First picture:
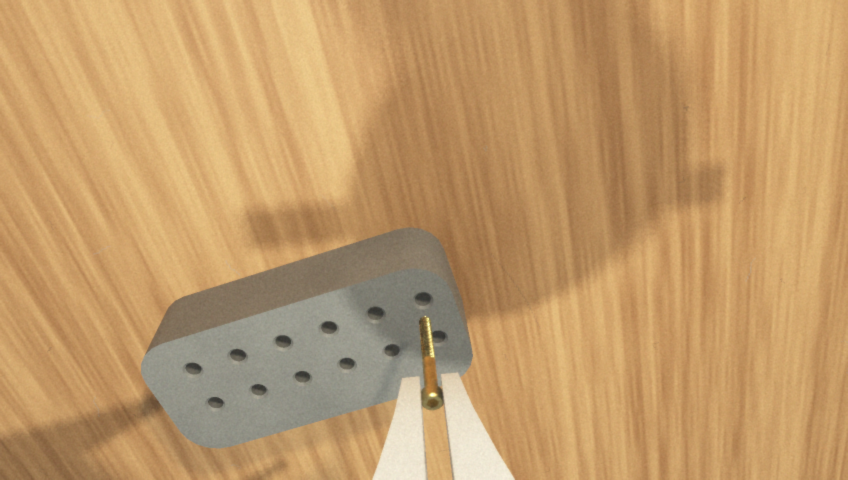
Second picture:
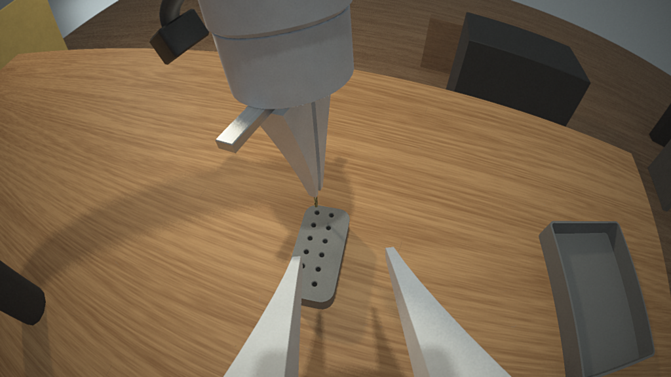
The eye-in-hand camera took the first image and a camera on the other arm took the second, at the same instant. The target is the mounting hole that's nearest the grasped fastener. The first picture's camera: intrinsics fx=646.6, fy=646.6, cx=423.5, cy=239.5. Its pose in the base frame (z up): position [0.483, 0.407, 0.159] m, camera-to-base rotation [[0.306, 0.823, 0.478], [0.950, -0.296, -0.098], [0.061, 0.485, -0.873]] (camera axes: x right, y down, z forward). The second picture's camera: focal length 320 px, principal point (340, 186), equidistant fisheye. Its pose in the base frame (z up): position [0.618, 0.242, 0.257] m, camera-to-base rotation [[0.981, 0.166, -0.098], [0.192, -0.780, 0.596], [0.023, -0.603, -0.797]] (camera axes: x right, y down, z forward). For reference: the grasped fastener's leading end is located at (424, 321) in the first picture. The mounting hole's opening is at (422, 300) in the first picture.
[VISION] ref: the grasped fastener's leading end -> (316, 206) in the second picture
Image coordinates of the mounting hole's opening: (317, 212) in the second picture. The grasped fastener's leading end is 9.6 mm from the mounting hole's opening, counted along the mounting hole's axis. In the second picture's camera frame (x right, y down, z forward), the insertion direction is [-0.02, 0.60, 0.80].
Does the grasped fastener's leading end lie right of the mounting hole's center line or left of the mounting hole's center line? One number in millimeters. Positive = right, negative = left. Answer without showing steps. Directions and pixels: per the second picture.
-0.6
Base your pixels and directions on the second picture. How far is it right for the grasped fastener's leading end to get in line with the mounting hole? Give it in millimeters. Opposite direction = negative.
0.6
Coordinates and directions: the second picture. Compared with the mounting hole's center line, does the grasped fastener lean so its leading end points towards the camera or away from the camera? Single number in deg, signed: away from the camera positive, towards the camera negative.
1
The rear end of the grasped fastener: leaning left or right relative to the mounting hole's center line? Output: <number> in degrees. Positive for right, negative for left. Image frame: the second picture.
0
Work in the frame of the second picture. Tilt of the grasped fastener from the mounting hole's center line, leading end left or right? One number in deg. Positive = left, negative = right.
0
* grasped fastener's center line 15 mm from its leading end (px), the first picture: (428, 361)
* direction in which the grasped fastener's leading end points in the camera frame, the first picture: [-0.06, -0.49, 0.87]
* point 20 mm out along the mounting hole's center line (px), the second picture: (316, 199)
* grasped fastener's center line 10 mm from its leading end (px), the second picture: (315, 199)
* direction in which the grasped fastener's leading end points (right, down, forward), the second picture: [-0.03, 0.60, 0.80]
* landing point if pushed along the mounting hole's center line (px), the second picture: (316, 212)
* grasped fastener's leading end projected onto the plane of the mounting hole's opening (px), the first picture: (422, 298)
